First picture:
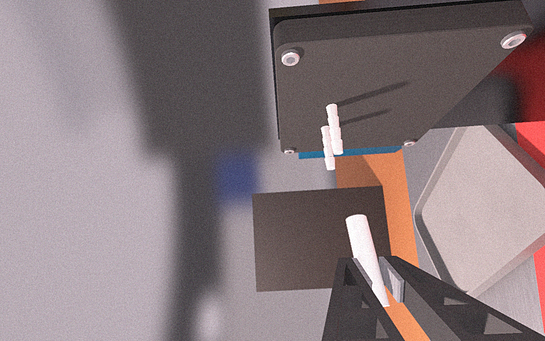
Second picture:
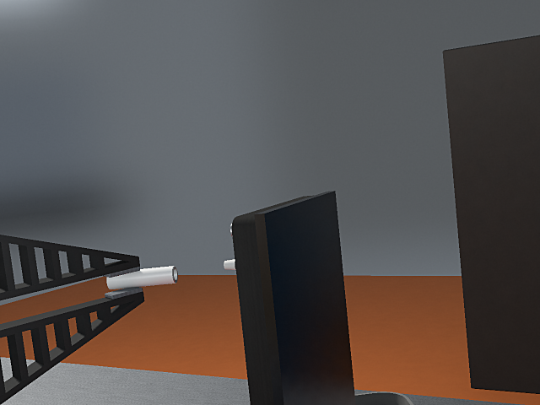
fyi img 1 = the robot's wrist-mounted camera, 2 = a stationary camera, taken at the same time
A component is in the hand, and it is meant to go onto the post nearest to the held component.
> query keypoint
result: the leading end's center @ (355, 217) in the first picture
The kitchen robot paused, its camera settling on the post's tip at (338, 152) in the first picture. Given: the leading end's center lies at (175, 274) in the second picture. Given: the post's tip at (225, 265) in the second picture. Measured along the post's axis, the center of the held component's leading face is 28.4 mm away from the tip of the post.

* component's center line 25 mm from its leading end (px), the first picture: (371, 282)
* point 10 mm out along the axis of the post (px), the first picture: (341, 174)
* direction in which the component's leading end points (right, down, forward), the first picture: [-0.06, -0.85, 0.52]
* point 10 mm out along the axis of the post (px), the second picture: (206, 265)
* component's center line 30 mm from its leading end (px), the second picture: (115, 280)
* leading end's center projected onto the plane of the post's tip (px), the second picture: (229, 272)
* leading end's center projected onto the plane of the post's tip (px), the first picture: (346, 155)
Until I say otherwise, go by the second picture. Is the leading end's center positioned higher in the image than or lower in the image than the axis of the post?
lower
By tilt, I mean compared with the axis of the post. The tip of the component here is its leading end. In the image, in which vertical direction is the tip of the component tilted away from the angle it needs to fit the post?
Up
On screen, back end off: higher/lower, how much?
Lower, 3°
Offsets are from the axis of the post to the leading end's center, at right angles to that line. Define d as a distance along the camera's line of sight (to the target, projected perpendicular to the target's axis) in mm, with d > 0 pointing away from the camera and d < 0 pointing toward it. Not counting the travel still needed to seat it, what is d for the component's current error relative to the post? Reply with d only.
3.9
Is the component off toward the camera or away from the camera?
away from the camera
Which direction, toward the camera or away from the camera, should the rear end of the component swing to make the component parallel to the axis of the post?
away
